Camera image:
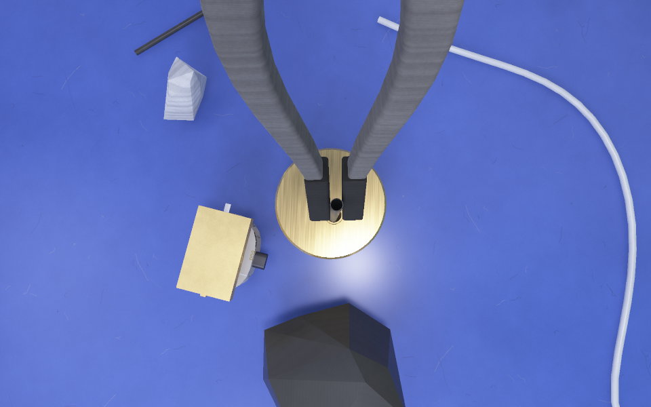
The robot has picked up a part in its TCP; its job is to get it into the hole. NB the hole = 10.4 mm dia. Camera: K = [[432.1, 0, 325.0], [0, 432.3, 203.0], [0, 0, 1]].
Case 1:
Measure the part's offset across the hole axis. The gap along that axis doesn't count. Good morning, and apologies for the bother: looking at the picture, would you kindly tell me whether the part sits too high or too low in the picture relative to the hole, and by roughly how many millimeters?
Too low, by 2.7 mm
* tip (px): [333, 218]
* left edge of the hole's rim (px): [326, 214]
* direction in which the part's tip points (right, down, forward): [0.01, 0.07, 1.00]
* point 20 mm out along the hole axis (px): [334, 213]
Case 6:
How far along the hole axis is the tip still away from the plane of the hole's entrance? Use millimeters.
Hard to tell from nearly end-on: about 0 to 24 mm. A look from the side would help.
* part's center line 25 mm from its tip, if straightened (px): [333, 217]
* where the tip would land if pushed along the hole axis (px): [333, 218]
